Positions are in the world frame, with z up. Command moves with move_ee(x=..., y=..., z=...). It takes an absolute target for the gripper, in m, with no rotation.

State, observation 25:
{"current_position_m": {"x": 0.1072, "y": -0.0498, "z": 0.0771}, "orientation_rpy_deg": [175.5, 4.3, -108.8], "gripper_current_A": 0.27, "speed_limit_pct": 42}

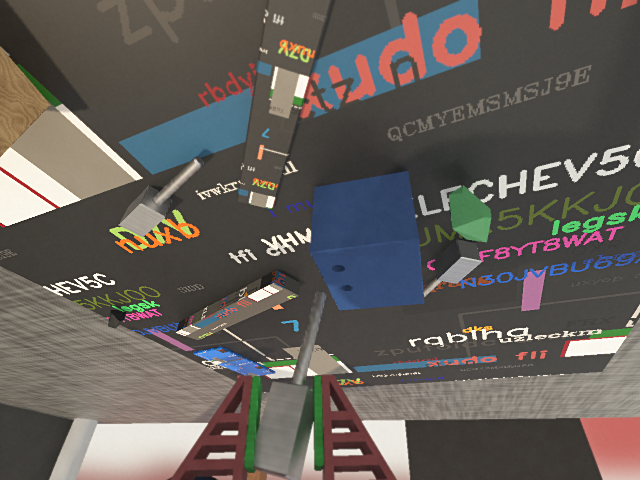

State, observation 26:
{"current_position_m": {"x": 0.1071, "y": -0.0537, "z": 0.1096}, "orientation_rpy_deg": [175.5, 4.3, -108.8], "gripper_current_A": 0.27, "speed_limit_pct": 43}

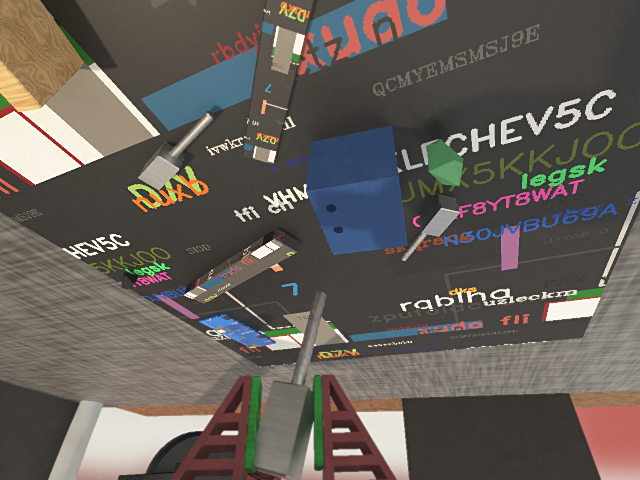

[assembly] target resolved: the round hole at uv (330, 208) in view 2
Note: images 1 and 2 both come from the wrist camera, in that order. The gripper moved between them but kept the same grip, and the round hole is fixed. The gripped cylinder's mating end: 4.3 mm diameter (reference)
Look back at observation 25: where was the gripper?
{"x": 0.1072, "y": -0.0498, "z": 0.0771}

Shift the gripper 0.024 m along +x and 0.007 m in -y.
move_ee(x=0.1311, y=-0.0607, z=0.1096)

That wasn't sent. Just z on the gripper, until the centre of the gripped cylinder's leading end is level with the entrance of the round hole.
move_ee(x=0.1071, y=-0.0537, z=0.0665)
